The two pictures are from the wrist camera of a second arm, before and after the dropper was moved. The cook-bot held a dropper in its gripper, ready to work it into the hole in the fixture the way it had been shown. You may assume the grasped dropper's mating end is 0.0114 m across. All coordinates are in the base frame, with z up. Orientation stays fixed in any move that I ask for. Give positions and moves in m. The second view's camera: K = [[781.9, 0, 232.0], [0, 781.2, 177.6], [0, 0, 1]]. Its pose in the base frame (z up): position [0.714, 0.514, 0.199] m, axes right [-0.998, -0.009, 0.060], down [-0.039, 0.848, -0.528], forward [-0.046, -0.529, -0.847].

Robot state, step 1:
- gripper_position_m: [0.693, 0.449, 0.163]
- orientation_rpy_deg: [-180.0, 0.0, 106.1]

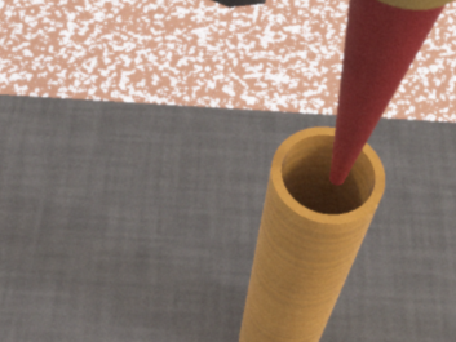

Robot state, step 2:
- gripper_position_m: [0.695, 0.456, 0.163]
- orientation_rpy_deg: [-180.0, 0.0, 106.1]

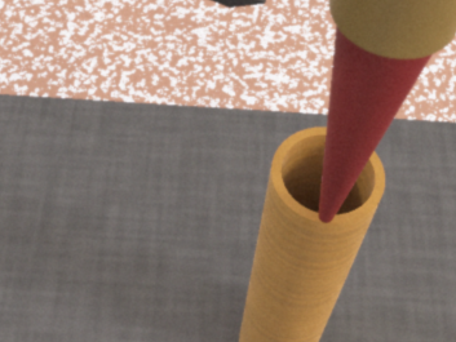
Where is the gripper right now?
[0.695, 0.456, 0.163]
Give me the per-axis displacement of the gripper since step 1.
[0.002, 0.007, 0.000]
